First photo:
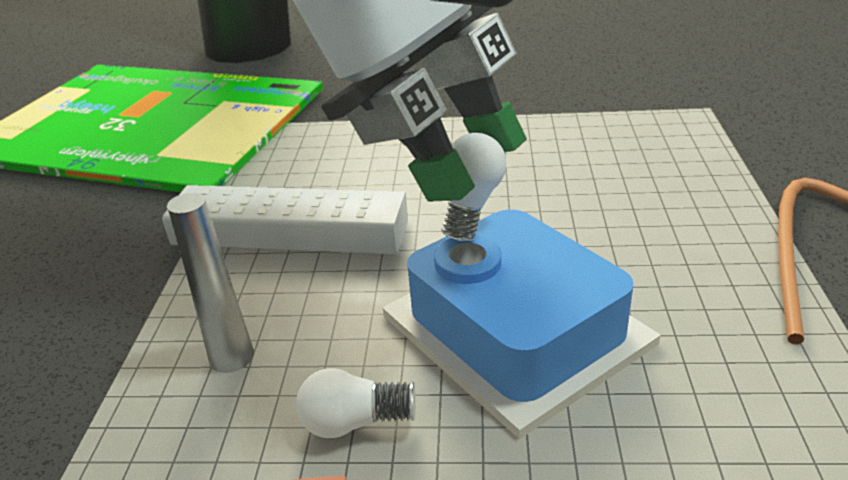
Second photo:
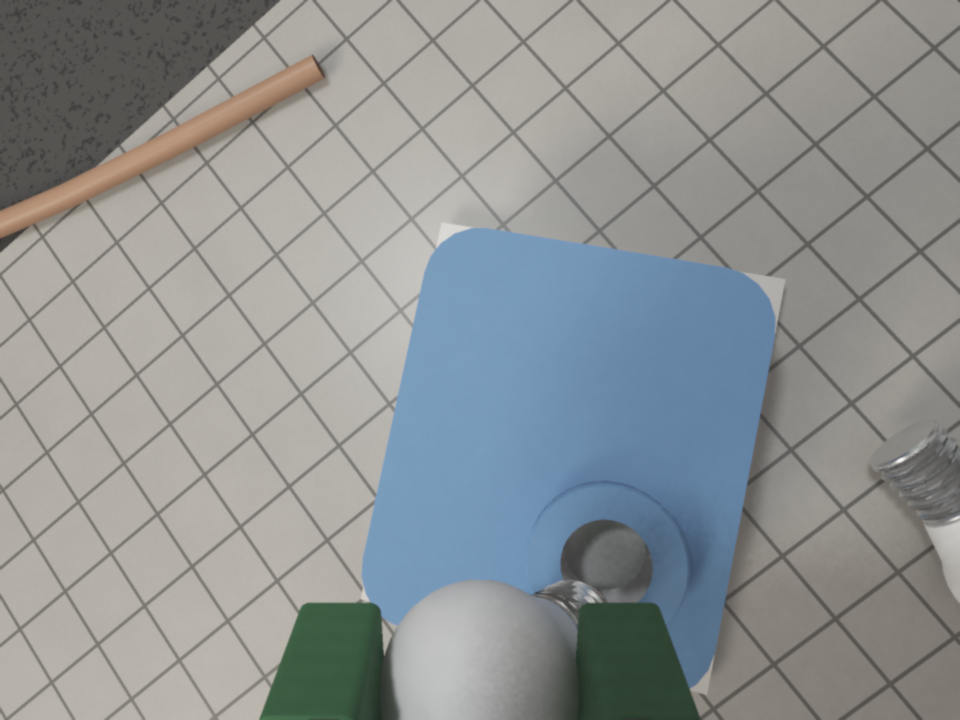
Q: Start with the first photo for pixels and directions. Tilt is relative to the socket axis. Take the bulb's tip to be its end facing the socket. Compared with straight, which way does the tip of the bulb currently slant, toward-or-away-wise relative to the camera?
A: Toward the camera
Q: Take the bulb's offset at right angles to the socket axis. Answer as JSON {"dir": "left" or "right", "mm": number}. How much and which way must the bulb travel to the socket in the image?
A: {"dir": "right", "mm": 4}
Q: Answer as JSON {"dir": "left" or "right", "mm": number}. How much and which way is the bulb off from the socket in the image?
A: {"dir": "left", "mm": 4}
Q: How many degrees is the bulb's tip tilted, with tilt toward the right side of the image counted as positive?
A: -16°
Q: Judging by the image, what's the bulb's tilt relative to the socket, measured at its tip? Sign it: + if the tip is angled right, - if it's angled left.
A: -16°
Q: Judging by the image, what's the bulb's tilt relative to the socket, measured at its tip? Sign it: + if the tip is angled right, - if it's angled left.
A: -16°
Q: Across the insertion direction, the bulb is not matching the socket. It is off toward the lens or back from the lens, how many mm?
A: Back from the lens, 9 mm.
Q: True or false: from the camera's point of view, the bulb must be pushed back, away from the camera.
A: False
